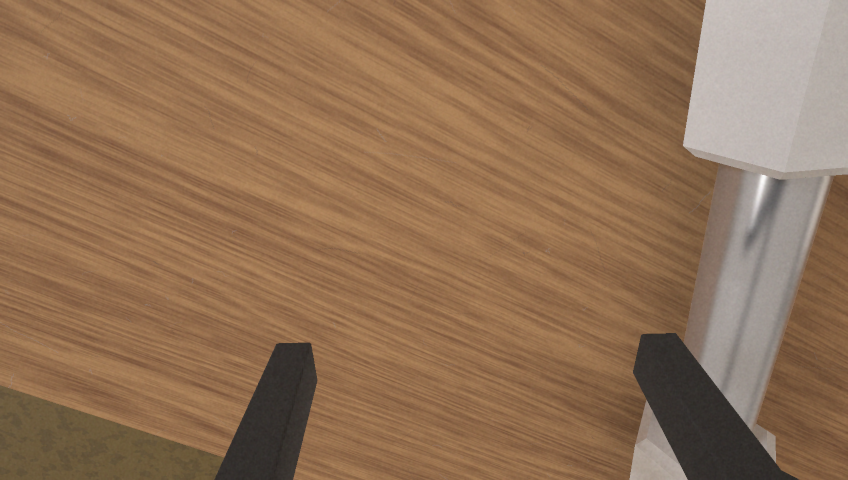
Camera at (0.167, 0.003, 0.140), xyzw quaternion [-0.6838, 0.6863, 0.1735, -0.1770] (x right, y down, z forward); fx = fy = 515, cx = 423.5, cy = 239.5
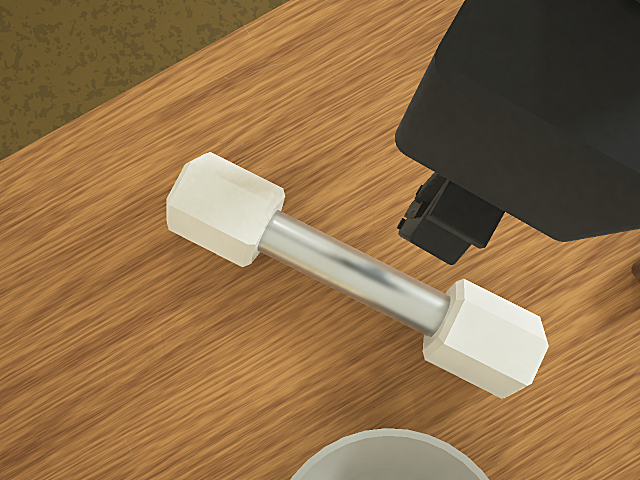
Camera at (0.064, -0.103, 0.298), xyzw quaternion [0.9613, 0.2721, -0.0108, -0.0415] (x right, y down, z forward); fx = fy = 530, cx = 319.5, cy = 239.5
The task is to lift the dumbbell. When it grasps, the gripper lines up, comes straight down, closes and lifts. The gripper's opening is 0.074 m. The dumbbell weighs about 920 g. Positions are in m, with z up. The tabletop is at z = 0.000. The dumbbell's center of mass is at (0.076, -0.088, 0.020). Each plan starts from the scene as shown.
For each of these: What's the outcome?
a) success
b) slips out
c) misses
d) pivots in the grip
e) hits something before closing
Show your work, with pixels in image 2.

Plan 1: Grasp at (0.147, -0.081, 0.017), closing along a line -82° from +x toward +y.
Open fingertips: (448, 398) and (500, 267)
Their height above the table: 0.017 m
Way in: clear.
The fingers overlap it by 0.024 m from their tips.
Width at the pads: 0.047 m
Once gripped, the pads press on it head-on.
Weight: about 920 g
Center of mass: (353, 272), 0.071 m horizontally from the middle of where it's gripped
That's more twist than the pads can resist.
Answer: d

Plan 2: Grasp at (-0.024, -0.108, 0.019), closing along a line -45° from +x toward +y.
Open fingertips: (157, 140) and (185, 275)
Their height above the table: 0.019 m
Way in: clear.
The fingers overlap it by 0.022 m from their tips.
They meet a corner or a slope.
That's too steep for friction to hold.
Answer: b

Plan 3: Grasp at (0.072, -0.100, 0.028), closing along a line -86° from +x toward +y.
Open fingertips: (299, 354) and (367, 225)
Their height above the table: 0.028 m
Way in: clear.
The fingers overlap it by 0.005 m from their tips.
They meet a corner or a slope.
That's too steep for friction to hold.
Answer: b
